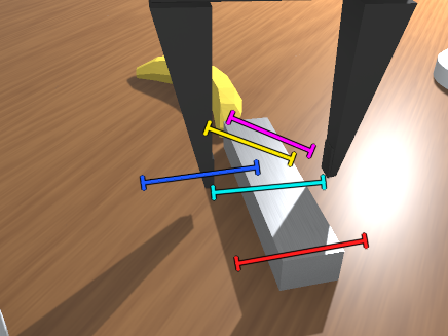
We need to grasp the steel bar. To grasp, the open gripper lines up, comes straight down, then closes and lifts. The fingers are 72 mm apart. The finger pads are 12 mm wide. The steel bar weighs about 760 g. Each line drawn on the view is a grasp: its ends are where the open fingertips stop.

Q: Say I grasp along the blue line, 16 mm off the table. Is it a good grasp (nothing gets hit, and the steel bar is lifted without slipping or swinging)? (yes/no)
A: no
